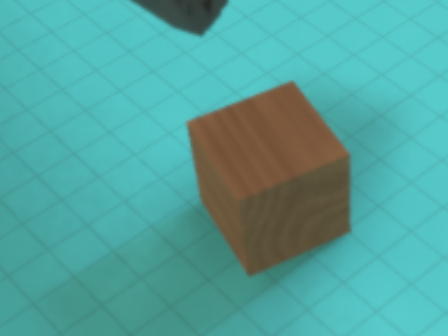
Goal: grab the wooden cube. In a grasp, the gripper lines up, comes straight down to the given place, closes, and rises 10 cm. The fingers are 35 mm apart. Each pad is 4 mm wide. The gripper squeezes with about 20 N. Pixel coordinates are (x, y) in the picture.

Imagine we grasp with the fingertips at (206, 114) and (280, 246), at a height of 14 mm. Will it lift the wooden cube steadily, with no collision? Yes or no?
Yes
